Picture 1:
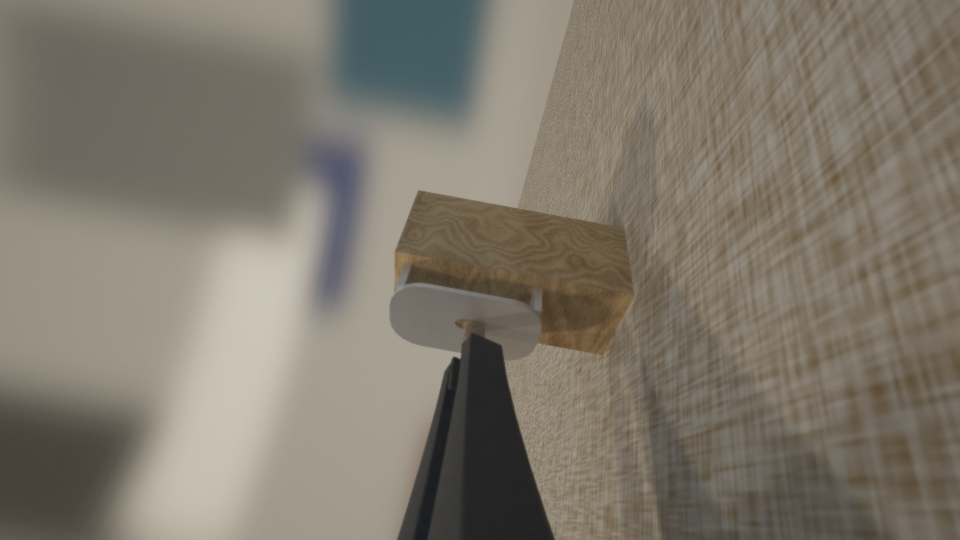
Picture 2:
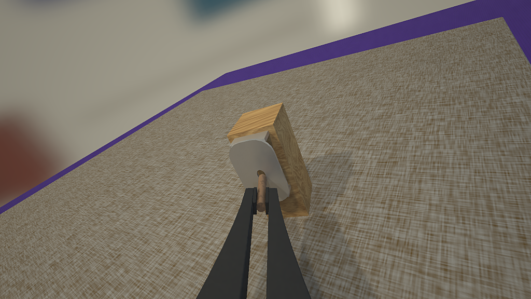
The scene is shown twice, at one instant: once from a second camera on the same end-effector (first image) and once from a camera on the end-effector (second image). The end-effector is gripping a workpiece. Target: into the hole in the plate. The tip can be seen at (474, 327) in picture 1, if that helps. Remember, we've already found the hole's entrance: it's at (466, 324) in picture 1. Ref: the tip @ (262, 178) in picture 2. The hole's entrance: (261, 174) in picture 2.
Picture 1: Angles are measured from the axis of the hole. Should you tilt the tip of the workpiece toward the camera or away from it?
toward
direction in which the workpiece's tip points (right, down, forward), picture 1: [0.03, -0.55, 0.84]
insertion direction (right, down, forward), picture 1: [0.12, -0.68, 0.72]

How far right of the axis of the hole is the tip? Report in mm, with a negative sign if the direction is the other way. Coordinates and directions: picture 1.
3.1
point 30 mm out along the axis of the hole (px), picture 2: (250, 203)
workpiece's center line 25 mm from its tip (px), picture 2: (261, 202)
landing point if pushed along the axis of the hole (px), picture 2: (262, 178)
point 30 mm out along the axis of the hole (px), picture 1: (454, 391)
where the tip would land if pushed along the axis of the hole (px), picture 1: (474, 325)

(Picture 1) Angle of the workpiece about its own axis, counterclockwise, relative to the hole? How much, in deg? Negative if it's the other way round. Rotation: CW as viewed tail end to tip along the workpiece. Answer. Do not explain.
-20
